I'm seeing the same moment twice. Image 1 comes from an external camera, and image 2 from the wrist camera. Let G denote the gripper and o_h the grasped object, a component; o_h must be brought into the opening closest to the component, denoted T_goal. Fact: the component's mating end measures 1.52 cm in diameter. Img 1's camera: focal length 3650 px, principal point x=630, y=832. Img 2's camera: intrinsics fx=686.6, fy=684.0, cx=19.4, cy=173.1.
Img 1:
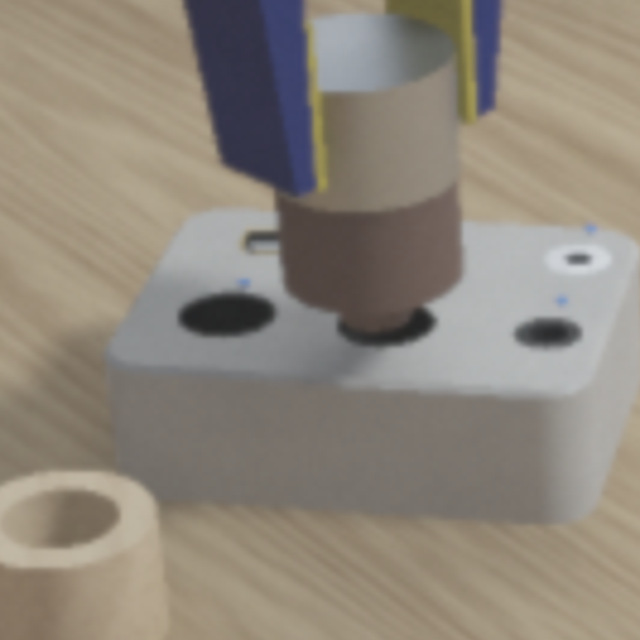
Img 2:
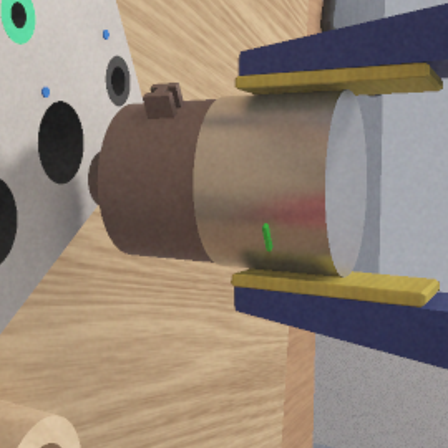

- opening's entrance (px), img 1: x=386, y=324
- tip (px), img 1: x=376, y=315
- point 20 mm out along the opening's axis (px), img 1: x=378, y=203
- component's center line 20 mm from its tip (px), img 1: x=367, y=193
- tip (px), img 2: x=102, y=178
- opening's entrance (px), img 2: x=61, y=142
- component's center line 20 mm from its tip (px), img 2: x=205, y=180
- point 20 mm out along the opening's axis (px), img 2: x=162, y=141
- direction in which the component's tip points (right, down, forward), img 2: [-0.80, -0.01, 0.60]
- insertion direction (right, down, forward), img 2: [-0.80, -0.01, 0.60]
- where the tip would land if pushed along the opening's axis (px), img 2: x=76, y=177
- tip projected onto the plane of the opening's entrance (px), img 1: x=378, y=349

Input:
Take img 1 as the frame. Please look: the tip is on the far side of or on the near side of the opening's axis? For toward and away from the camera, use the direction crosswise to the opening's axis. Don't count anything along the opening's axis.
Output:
near side

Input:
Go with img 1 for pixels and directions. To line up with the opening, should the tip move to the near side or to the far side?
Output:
far side
